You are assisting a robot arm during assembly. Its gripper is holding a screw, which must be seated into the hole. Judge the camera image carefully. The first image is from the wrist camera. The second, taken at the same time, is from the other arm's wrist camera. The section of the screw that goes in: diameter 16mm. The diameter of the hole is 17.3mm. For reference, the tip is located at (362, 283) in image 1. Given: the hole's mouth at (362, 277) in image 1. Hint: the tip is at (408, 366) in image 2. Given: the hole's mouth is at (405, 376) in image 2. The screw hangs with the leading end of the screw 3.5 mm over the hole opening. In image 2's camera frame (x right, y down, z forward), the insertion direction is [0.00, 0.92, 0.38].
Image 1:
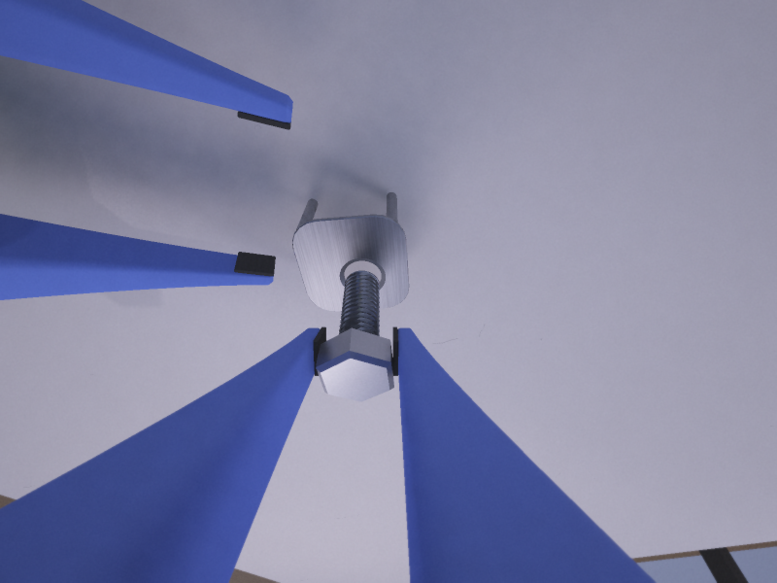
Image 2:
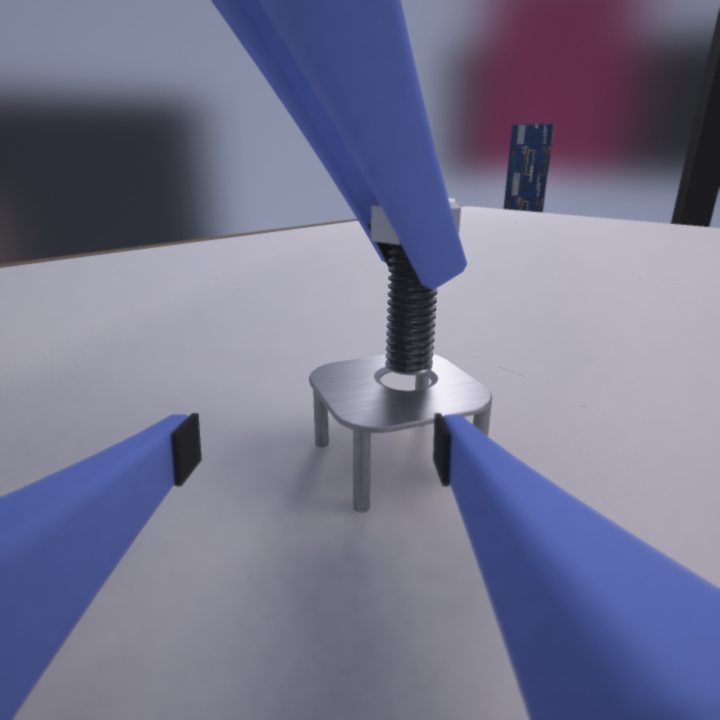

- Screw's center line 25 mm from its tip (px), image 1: (359, 323)
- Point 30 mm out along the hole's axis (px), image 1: (358, 323)
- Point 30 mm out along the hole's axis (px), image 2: (409, 287)
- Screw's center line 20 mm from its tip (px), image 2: (411, 307)
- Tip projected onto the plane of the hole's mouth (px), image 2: (408, 376)
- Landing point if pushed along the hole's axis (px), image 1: (362, 278)

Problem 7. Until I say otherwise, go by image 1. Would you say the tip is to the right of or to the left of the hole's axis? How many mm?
0 mm
